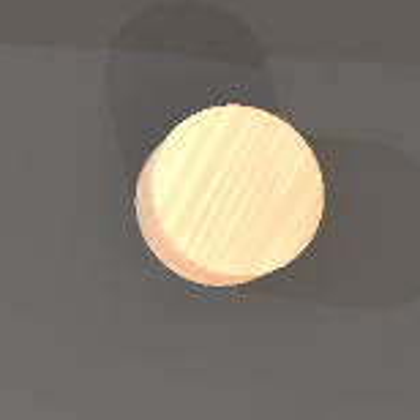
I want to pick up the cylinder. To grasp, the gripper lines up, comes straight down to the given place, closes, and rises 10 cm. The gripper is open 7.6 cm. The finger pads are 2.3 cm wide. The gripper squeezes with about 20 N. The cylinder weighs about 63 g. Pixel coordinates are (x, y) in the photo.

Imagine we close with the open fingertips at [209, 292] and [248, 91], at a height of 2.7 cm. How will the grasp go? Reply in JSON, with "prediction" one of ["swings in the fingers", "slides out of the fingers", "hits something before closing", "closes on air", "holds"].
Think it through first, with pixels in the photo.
Way in: clear.
The fingers overlap it by 0.7 cm from their tips.
Width at the pads: 6.1 cm
Once gripped, the pads press on it head-on.
Weight: about 63 g
Center of mass: [226, 197], 0.2 cm horizontally from the middle of where it's gripped
The pads can hold that.
Answer: {"prediction": "holds"}
